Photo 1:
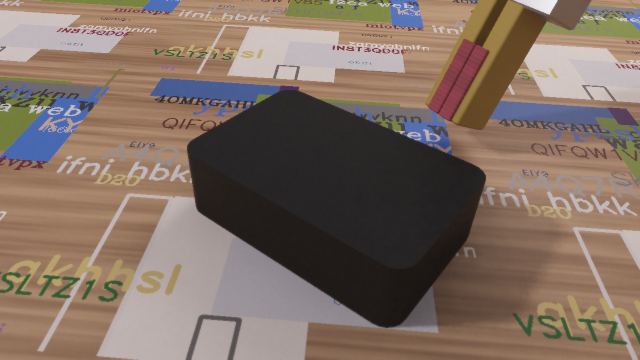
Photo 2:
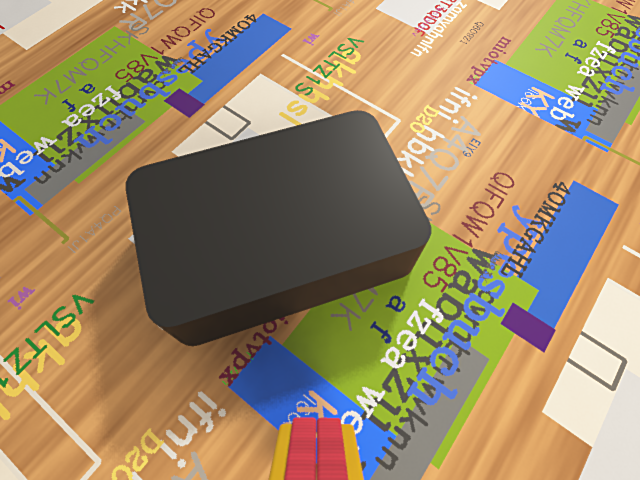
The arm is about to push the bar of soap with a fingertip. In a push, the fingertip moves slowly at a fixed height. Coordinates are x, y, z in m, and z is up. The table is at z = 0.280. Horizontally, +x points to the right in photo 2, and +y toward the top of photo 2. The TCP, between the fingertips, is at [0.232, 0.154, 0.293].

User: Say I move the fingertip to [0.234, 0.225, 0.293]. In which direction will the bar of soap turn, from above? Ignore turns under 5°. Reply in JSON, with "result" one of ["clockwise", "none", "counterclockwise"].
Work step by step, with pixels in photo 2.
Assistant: The push goes from [316, 459] to [320, 229].
In photo 2, it goes mostly up.
The center of mass is at [278, 223].
The push's line passes right of the center of mass.
Pushing up, right of the center of mass, turns it counterclockwise.
Answer: {"result": "counterclockwise"}

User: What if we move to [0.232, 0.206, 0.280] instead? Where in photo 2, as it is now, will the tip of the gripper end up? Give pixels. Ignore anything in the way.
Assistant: [316, 293]

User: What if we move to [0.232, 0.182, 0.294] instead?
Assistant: [316, 354]

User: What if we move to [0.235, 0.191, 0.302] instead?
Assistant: [325, 319]
